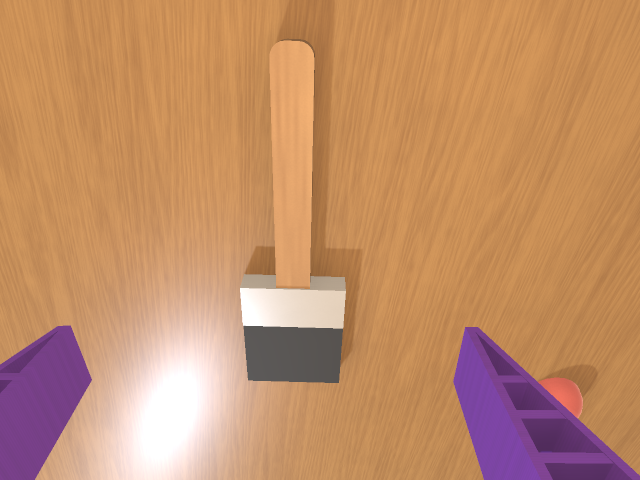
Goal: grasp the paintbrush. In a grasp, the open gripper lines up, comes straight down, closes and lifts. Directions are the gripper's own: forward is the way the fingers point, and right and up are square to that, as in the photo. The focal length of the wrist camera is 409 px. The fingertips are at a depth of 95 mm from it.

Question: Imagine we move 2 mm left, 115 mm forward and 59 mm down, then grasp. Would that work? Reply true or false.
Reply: true
